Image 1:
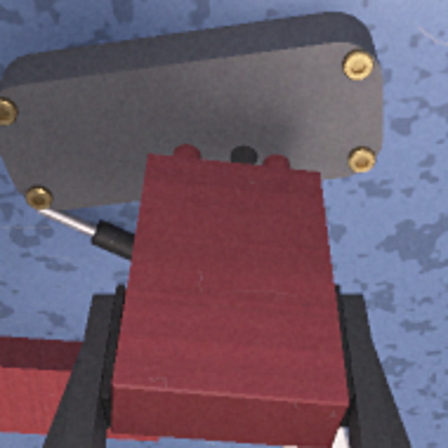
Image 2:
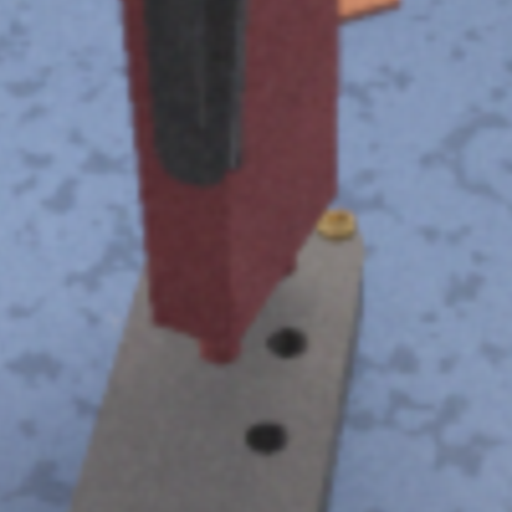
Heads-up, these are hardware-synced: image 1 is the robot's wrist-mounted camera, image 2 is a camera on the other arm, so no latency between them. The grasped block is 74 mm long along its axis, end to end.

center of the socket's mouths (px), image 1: (202, 162)
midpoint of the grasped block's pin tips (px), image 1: (231, 159)
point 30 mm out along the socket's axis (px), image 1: (196, 241)
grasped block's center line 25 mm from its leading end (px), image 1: (230, 228)
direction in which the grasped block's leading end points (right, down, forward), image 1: [0.01, -0.70, 0.71]
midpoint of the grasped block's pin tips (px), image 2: (249, 309)
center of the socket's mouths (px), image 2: (277, 389)
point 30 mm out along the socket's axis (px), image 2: (274, 243)
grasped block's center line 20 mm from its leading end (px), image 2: (246, 209)
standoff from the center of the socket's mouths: 8.6 mm
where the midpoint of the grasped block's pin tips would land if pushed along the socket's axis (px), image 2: (251, 348)
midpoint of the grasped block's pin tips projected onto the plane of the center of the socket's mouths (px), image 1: (232, 139)
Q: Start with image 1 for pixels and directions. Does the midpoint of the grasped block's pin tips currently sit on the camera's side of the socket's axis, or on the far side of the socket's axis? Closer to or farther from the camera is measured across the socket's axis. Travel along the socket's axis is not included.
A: camera's side
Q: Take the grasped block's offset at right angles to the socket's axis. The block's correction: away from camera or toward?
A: Away from the camera.
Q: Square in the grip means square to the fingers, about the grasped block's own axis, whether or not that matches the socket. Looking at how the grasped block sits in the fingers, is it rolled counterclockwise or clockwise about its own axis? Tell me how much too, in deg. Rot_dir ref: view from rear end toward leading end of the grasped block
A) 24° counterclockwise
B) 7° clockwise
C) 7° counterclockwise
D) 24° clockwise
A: B
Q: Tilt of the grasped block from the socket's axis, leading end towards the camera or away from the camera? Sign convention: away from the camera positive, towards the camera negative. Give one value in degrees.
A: 0
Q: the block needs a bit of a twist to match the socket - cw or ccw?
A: ccw
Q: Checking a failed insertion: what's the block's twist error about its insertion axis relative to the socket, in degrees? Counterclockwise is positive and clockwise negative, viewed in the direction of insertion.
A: -16°
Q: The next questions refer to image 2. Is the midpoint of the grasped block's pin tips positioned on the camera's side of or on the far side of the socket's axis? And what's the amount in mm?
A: 9.3 mm to the far side
